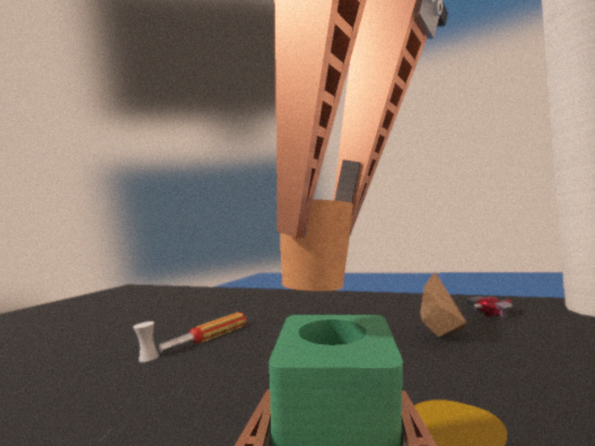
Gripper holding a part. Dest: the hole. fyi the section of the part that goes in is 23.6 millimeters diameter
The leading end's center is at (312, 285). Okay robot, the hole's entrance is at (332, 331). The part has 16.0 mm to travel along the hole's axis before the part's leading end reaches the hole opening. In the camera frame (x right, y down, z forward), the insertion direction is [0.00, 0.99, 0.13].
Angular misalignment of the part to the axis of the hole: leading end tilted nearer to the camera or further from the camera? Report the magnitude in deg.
5° nearer
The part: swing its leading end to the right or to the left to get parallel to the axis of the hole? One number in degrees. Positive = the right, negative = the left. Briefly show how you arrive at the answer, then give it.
Leading end at (312, 285)
20 mm back along its center line: (315, 228)
If it were straight, that would be at (312, 228)
The difference has a component of 3.3 px to the right
At about 2.91 px/mm, that's 3.3 / 2.91 = 1.1 mm
Its back end leans asin(1.1 / 20) = 3° that way, so its leading end points to the left
Final answer: 3
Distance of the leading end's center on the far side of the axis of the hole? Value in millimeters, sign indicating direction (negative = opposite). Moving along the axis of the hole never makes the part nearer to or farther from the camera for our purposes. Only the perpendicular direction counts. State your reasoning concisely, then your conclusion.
Leading end at (312, 285), hole at (332, 331)
Gap along the axis ≈ 16.0 mm
Pushed straight in, it lands at (313, 329)
Its miss has a component of 1.7 px further from the camera
Scale that way ≈ 1.06 px/mm
Offset = 1.7 / 1.06 = 1.6 mm
Final answer: 1.6
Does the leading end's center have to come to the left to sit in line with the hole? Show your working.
Leading end at (312, 285), hole at (332, 331)
Gap along the axis ≈ 16.0 mm
Pushed straight in, it lands at (313, 329)
Its miss has a component of 19.3 px to the left
Scale that way ≈ 2.84 px/mm
Offset = 19.3 / 2.84 = 6.8 mm
Final answer: No
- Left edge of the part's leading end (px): (282, 284)
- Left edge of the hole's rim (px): (298, 331)
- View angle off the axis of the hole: 69°
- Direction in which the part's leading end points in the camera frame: [-0.05, 1.00, 0.04]
